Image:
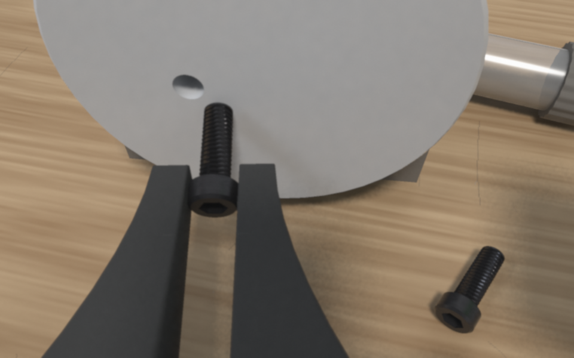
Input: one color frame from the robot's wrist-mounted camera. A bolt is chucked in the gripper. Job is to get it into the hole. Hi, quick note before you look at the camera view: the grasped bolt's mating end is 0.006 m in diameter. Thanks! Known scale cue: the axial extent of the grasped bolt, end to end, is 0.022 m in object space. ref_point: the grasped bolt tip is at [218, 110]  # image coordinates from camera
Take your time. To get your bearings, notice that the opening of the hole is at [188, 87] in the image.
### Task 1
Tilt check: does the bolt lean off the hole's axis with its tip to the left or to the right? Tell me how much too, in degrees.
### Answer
left, 9 degrees
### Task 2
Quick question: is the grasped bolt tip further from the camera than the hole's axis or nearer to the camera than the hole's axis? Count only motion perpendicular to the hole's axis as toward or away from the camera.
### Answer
further
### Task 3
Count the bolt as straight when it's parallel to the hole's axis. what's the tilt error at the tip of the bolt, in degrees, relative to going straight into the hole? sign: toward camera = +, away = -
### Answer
+6°
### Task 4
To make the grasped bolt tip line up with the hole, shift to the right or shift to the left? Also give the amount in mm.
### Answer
left, 7.0 mm
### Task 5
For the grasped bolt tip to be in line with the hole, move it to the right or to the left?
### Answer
left
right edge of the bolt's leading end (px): [233, 113]
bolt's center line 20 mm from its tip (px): [213, 199]
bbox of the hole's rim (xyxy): [172, 74, 204, 99]
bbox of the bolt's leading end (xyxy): [204, 101, 233, 119]
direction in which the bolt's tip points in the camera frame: [-0.02, -0.88, 0.47]
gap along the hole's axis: 1.8 mm
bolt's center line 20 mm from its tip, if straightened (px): [197, 190]
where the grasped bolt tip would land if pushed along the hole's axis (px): [220, 104]
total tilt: 11 degrees
